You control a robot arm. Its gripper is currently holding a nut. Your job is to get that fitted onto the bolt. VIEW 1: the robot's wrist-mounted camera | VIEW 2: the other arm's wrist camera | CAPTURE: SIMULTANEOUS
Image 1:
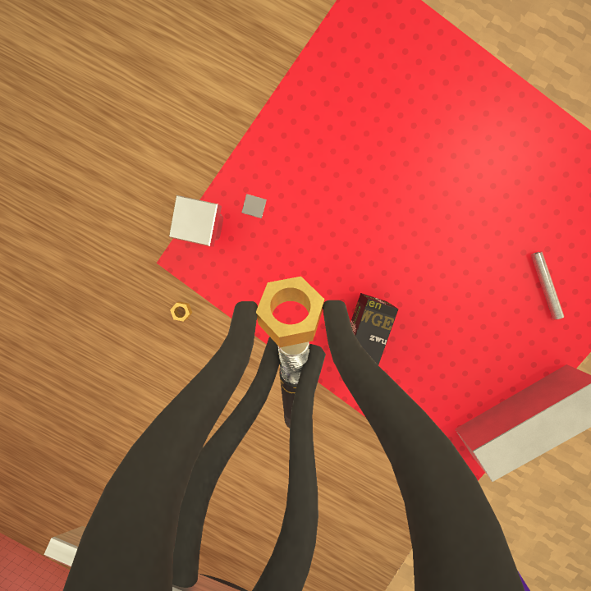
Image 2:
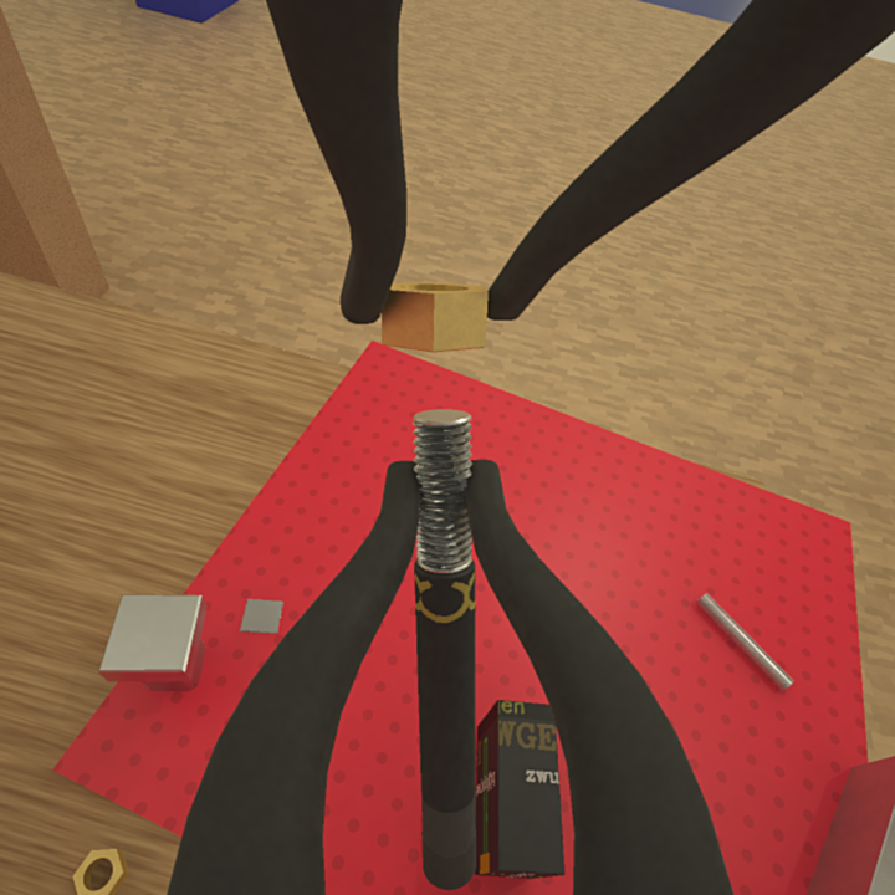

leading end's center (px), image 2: (433, 341)
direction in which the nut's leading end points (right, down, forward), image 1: [-0.01, 0.44, 0.90]
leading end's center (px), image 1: (290, 318)

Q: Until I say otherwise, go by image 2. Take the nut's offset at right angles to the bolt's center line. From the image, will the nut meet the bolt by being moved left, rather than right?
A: No

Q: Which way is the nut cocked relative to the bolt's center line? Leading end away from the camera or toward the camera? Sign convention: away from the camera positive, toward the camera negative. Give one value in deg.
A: 5

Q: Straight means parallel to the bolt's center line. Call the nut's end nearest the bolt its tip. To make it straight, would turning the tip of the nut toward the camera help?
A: Yes
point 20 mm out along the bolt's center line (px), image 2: (440, 312)

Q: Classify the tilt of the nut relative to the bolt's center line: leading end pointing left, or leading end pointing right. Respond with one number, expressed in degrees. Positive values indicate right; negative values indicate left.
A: -2
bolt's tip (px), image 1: (293, 341)
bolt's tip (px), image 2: (442, 415)

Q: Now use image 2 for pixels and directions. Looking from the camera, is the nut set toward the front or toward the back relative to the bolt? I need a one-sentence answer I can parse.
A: It is set toward the back.
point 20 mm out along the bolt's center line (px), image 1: (292, 315)
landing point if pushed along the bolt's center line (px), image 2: (435, 413)
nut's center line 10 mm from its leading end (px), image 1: (290, 305)
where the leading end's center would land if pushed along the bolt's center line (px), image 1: (291, 336)
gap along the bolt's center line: 14.4 mm

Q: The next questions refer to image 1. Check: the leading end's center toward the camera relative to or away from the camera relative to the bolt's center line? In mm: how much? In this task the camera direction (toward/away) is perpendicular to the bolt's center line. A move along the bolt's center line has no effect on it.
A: 1.9 mm away

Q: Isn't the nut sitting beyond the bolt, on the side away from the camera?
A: Yes

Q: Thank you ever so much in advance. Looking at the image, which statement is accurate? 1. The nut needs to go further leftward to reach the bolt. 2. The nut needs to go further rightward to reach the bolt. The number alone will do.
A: 2

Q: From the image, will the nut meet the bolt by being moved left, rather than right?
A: No
